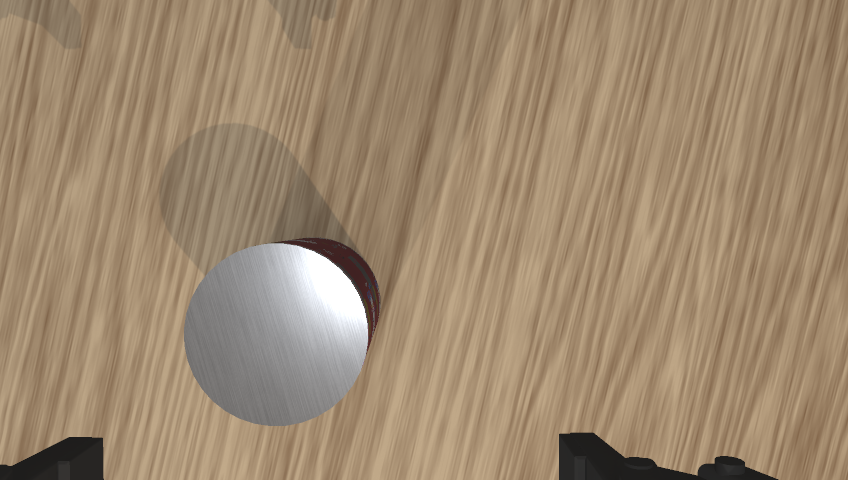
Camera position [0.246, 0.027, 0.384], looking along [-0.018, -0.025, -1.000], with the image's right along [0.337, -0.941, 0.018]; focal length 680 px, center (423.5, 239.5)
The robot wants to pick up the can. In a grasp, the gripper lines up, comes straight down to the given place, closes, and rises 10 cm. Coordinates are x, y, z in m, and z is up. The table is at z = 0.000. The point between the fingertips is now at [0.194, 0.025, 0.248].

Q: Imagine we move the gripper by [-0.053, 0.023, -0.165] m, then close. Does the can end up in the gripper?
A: No.

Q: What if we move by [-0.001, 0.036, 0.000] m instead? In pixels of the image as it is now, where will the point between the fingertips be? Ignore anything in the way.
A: [159, 417]

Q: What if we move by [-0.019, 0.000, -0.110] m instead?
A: [350, 409]
